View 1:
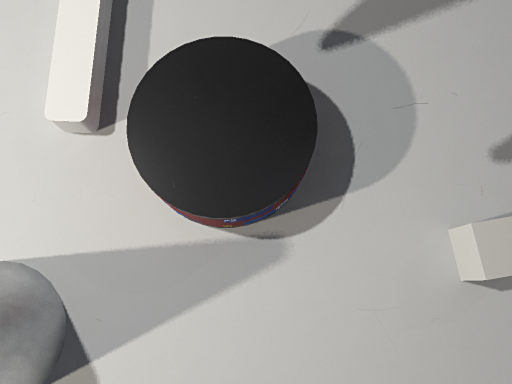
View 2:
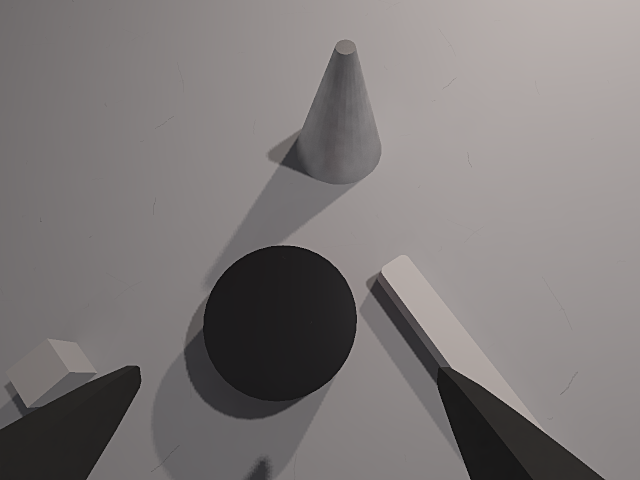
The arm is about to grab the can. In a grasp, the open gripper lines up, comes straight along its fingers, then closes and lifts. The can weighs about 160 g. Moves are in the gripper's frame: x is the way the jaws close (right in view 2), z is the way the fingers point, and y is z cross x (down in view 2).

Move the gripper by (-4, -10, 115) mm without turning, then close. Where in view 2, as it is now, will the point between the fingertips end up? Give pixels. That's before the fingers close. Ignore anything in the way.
(300, 244)

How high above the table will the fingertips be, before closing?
33 mm

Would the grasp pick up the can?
No
